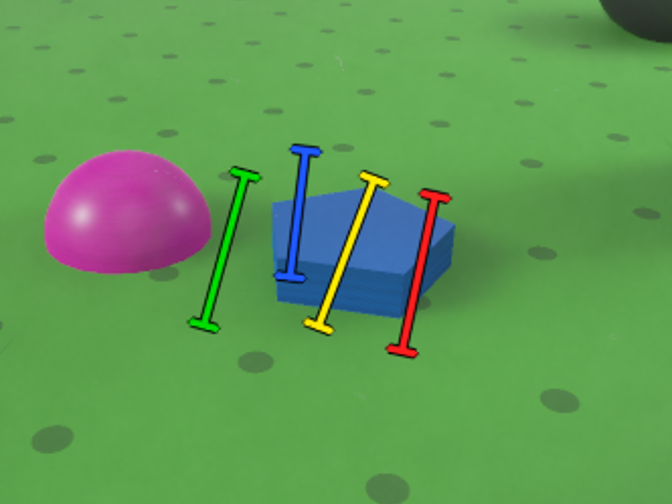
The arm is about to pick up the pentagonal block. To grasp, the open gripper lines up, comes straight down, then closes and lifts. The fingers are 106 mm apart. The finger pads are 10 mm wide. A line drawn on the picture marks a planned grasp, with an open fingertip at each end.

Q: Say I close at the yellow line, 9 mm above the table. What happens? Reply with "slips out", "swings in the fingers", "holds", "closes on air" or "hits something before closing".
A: holds
